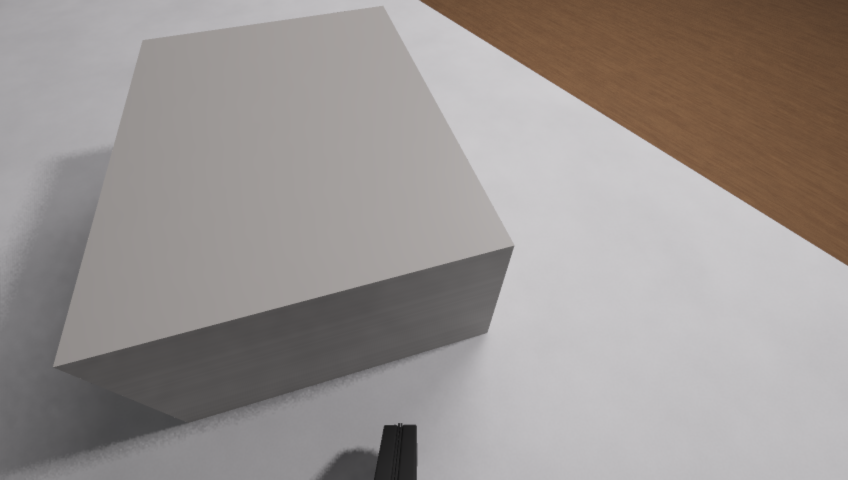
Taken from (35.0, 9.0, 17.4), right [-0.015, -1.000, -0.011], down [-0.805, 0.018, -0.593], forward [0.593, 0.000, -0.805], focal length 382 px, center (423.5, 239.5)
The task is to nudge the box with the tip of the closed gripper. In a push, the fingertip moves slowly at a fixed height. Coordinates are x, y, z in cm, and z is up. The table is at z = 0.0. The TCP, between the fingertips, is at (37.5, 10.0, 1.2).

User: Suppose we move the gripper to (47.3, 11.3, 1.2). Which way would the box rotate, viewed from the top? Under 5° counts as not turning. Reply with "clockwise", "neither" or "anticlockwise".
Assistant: anticlockwise
